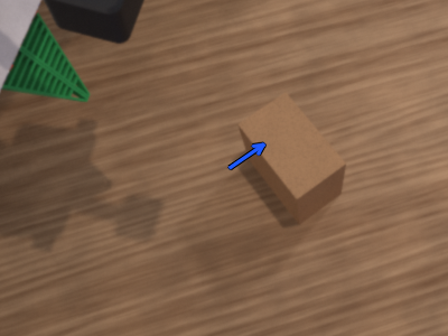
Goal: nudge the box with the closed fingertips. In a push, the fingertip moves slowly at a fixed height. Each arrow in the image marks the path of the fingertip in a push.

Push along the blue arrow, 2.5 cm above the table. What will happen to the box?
It slides, and turns clockwise by about 15° (seen from above).
